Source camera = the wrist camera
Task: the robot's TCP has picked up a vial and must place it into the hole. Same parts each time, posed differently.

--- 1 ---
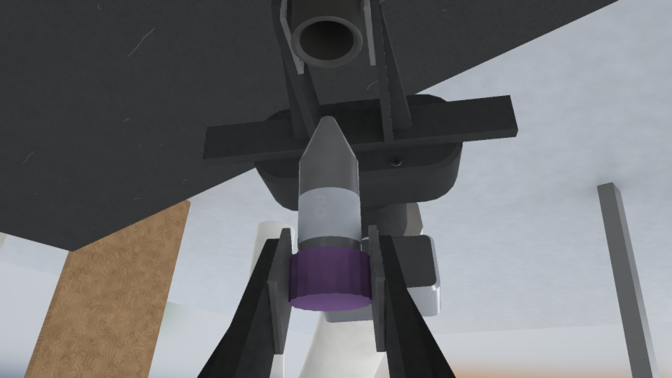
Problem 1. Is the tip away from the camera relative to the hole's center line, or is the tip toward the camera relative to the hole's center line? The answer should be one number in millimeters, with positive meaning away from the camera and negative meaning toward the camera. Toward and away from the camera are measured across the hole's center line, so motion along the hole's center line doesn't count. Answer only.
0.0
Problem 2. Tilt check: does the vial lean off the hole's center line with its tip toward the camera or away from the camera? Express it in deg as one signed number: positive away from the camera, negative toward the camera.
0
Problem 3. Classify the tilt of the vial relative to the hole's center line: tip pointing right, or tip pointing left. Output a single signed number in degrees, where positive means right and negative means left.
0
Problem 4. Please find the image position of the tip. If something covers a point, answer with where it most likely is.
(327, 119)
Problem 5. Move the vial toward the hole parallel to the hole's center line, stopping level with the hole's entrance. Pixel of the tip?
(326, 44)
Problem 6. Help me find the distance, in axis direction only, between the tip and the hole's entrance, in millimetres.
25.5

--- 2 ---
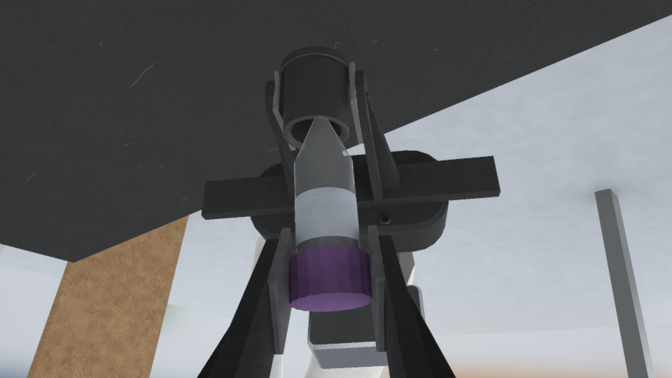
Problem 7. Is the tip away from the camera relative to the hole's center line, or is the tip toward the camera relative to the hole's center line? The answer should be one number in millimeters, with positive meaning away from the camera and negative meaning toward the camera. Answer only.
-19.6
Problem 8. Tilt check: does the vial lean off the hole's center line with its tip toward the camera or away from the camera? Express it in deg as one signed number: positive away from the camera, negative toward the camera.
0
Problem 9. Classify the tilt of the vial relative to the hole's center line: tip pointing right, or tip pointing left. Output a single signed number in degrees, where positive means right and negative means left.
-3
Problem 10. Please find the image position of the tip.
(320, 120)
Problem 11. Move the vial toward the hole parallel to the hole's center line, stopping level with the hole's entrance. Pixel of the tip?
(320, 95)
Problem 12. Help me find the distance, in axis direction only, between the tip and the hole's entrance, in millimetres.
7.9

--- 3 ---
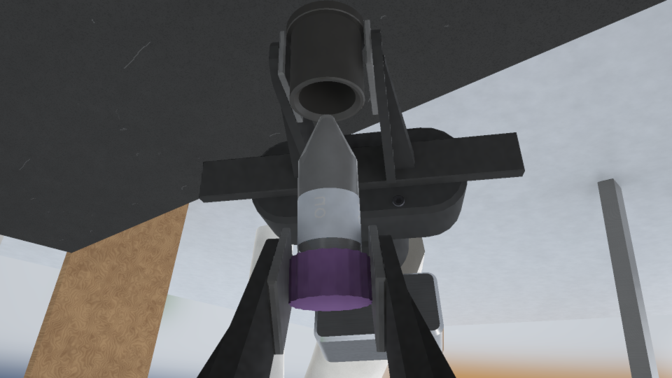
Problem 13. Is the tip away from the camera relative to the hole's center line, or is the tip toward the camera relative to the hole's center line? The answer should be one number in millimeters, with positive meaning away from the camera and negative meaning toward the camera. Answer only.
-3.0
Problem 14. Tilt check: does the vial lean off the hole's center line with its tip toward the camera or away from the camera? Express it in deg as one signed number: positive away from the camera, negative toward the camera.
0
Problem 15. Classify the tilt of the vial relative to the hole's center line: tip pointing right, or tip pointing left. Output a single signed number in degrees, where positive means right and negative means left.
0
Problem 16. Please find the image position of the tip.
(326, 118)
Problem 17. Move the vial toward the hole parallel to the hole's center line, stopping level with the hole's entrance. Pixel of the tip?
(326, 95)
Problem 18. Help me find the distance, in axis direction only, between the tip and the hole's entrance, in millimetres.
7.1
